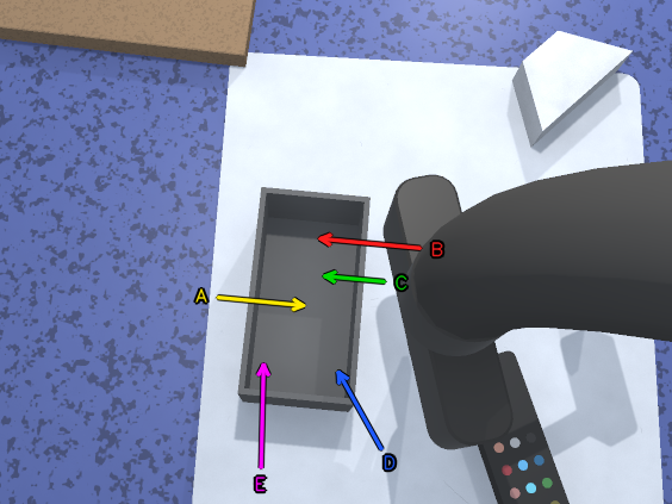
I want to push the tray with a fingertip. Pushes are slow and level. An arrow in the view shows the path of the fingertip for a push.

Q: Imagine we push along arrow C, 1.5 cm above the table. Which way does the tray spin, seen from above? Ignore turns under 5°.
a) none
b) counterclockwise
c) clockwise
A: b
